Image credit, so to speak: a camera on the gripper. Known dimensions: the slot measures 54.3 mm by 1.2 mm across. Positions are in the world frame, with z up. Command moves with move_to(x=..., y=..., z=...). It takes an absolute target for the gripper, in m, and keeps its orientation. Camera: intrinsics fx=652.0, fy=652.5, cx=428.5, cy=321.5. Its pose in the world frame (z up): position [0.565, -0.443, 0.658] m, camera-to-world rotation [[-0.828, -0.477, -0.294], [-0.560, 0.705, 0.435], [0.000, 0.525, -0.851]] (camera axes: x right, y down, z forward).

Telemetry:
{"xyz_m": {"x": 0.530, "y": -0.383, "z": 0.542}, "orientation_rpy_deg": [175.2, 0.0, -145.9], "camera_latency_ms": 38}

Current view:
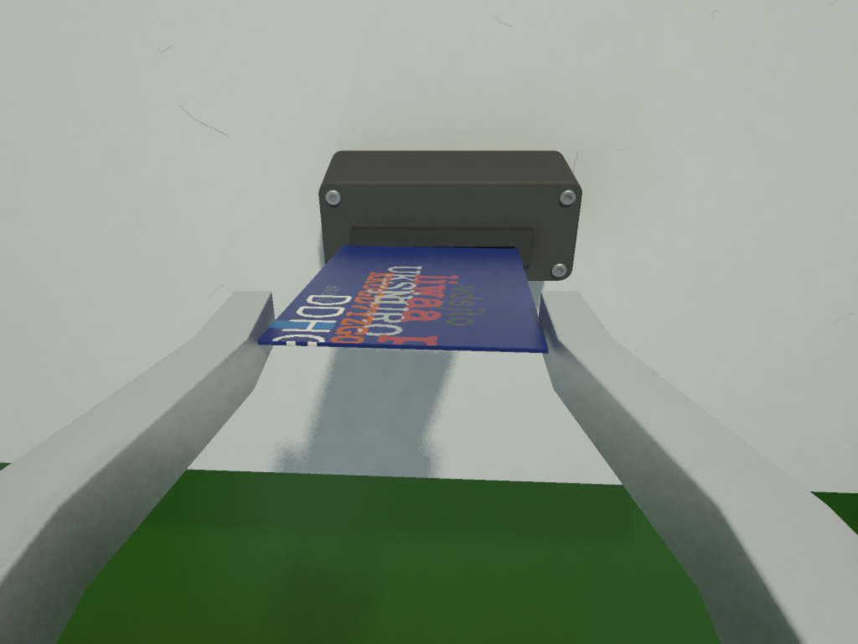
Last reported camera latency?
38 ms
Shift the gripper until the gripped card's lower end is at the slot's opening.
move_to(x=0.517, y=-0.372, z=0.506)
